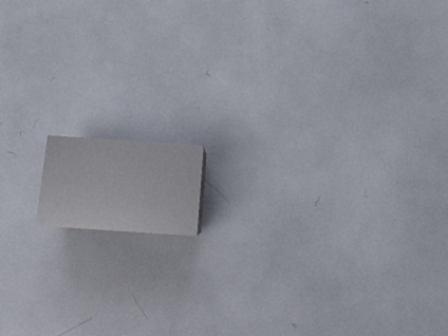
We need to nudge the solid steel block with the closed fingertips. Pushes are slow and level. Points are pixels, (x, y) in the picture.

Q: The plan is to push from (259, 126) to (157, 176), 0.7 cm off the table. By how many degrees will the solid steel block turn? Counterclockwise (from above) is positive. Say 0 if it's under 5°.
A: 0
